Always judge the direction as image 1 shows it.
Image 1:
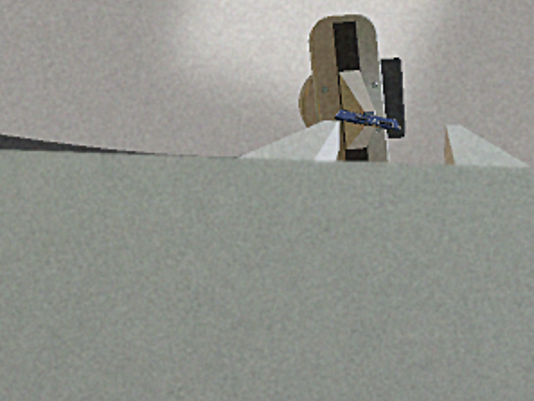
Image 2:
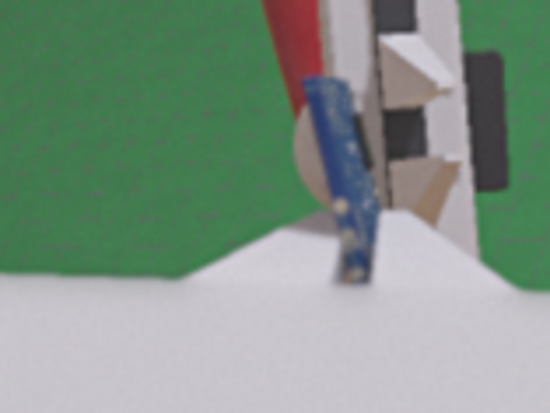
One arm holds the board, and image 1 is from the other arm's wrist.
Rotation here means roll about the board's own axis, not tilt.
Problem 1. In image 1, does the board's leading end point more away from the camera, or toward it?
toward
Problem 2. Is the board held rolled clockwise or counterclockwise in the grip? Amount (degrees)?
clockwise, 16°
